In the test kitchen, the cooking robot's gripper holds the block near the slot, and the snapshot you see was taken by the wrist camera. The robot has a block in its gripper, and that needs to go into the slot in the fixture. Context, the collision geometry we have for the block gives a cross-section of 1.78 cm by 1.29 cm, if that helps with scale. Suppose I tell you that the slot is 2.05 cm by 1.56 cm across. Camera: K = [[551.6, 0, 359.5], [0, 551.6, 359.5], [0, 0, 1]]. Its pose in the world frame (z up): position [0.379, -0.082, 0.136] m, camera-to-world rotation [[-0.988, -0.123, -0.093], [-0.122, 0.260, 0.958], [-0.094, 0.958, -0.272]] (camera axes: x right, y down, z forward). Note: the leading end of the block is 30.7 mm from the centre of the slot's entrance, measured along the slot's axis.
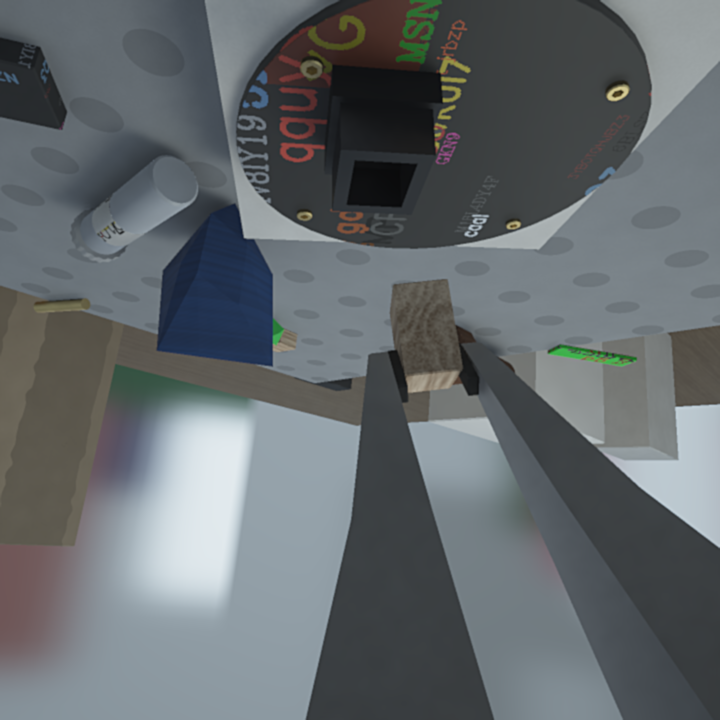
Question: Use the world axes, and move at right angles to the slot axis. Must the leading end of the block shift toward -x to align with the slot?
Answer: No

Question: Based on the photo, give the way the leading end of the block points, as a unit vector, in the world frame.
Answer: [0.20, 0.03, -0.98]

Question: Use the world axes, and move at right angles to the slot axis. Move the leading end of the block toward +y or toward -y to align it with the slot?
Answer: +y

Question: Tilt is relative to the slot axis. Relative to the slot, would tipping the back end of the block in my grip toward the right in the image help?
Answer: No

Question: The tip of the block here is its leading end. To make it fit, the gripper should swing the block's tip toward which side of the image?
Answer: Right

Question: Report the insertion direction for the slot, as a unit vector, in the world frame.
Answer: [0.12, 0.00, -0.99]

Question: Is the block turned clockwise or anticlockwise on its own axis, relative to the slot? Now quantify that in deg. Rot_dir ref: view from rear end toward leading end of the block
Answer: 8° anticlockwise

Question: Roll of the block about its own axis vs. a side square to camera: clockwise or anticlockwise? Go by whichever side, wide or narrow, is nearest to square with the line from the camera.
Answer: Clockwise
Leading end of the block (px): (416, 295)
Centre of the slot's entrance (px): (379, 185)
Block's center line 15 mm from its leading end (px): (425, 353)
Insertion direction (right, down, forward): [-0.02, -0.97, 0.26]
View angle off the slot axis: 58°
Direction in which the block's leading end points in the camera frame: [-0.11, -0.95, 0.28]
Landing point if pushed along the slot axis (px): (411, 185)
